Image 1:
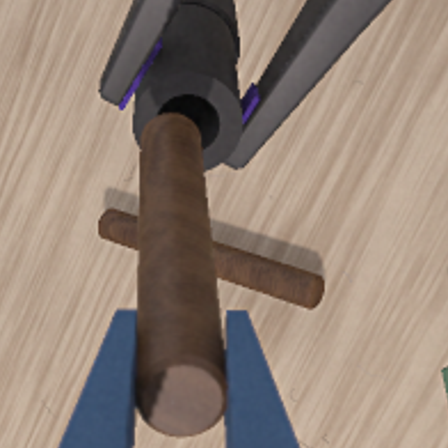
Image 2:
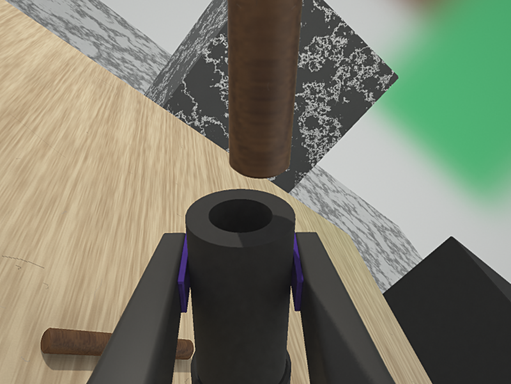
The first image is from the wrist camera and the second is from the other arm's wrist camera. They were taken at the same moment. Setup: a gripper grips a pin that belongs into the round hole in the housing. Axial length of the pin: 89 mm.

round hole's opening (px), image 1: (187, 124)
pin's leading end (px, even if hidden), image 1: (170, 140)
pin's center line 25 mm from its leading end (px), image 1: (172, 192)
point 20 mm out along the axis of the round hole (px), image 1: (188, 167)
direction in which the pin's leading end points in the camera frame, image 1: [-0.04, -0.31, 0.95]
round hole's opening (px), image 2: (240, 214)
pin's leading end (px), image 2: (259, 165)
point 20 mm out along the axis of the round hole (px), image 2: (240, 120)
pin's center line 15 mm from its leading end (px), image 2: (261, 90)
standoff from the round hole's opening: 10.7 mm
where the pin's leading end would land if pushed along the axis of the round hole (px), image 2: (258, 213)
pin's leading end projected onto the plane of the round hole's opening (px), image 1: (170, 117)

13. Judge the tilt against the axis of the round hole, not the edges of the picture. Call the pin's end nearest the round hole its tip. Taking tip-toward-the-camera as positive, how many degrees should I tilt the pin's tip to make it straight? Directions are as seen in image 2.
4 degrees

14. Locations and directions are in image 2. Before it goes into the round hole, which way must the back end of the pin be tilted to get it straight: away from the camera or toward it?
The back end must be tilted 4° away from the camera.

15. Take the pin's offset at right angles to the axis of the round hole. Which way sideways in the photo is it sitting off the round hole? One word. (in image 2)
right

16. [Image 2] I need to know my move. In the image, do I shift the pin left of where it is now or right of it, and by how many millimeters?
Left of it, 3.6 mm

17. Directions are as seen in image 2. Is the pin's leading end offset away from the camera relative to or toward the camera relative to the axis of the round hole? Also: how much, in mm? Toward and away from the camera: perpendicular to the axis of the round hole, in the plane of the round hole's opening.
0.6 mm away

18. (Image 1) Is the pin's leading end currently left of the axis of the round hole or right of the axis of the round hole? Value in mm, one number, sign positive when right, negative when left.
-3.4

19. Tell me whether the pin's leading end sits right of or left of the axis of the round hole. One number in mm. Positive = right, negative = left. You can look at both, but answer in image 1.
-3.4

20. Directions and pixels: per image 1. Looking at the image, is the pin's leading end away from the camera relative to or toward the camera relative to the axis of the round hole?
toward

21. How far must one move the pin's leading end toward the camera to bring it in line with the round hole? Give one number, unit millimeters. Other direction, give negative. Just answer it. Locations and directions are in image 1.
-1.4
